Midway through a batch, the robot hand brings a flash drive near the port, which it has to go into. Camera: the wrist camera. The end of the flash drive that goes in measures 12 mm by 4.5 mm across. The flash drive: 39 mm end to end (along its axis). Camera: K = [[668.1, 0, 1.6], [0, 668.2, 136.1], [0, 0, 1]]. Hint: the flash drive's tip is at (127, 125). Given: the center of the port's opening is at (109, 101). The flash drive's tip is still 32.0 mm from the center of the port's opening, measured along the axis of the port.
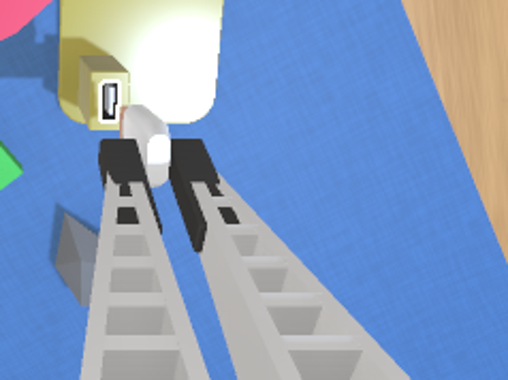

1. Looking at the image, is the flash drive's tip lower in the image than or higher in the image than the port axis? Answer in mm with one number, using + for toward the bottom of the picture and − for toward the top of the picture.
0.0
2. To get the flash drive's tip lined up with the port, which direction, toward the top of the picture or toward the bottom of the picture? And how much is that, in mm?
0.0 mm
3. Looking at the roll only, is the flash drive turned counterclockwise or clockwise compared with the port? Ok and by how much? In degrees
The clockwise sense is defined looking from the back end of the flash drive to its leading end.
0°
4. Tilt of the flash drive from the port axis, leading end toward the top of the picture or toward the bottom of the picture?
down
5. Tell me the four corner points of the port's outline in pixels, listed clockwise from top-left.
(102, 83), (117, 83), (116, 119), (101, 119)
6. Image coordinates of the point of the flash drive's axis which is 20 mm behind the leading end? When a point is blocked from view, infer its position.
(141, 141)
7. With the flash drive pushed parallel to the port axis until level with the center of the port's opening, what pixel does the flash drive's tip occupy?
(109, 101)
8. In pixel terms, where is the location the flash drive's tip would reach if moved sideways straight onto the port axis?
(126, 125)
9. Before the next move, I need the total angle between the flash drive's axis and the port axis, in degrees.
3
